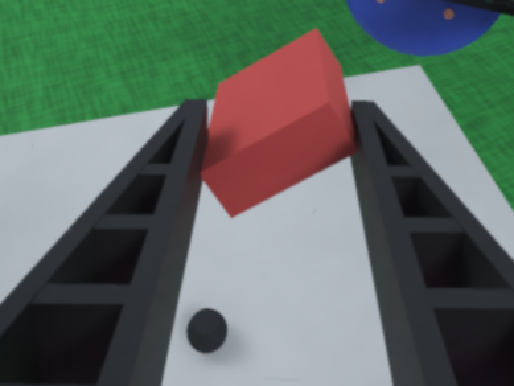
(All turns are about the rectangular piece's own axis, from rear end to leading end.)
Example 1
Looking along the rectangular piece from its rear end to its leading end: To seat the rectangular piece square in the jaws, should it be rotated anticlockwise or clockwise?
Clockwise
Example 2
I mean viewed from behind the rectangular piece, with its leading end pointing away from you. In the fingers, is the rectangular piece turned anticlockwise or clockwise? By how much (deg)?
Anticlockwise, 32°
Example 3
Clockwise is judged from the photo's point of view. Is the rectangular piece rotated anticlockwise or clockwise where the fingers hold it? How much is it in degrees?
Anticlockwise, 32°
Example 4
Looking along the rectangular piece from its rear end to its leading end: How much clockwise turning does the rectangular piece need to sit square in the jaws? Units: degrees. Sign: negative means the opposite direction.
+32
